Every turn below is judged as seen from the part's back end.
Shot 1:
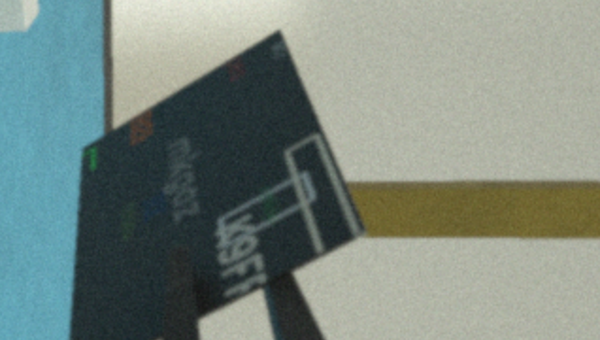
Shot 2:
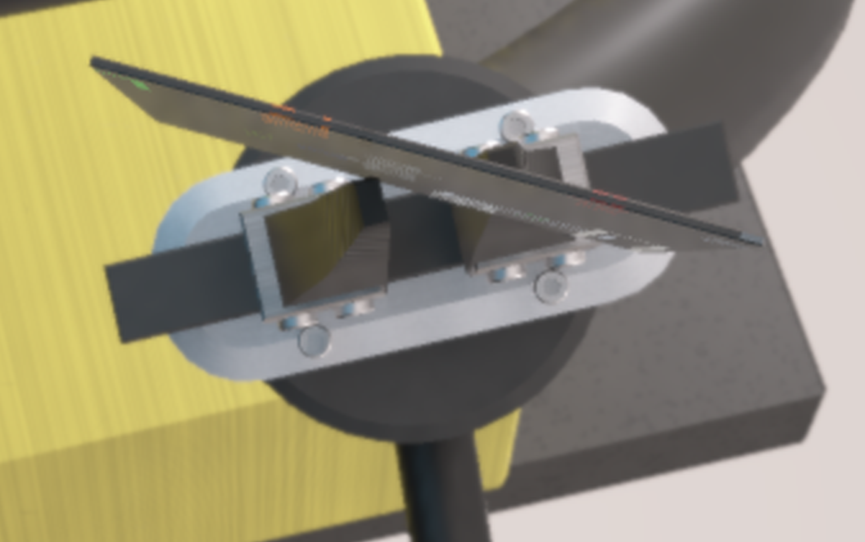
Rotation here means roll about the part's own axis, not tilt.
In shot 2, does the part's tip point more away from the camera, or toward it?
toward

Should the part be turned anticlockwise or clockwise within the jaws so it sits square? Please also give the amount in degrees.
clockwise, 29 deg
